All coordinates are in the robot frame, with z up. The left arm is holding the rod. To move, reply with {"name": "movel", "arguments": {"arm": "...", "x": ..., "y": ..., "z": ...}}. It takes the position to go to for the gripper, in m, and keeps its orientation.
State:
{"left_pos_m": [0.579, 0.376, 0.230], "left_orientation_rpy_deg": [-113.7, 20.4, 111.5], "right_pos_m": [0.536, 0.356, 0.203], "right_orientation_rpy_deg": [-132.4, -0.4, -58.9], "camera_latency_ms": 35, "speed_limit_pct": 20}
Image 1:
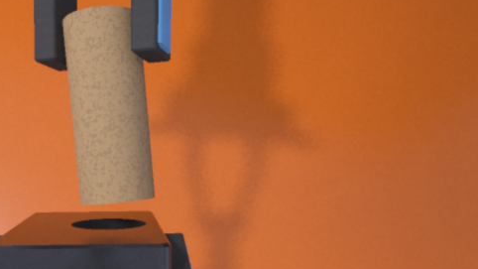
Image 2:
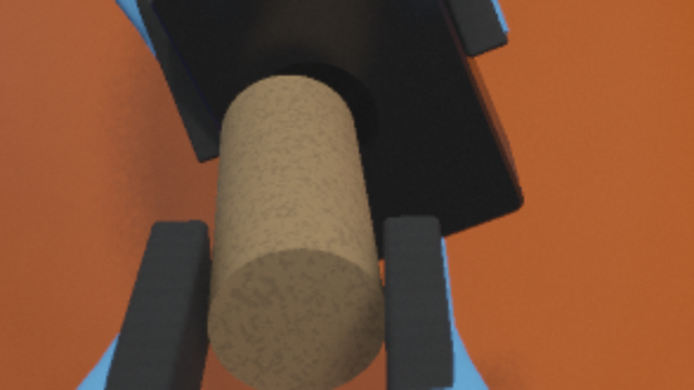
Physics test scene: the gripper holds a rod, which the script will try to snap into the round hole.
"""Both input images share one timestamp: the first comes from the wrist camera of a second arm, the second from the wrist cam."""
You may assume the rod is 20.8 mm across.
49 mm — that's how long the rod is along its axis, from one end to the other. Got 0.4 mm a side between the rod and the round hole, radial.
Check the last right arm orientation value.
[-132.4, -0.4, -58.9]
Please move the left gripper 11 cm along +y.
{"name": "movel", "arguments": {"arm": "left", "x": 0.579, "y": 0.486, "z": 0.230}}
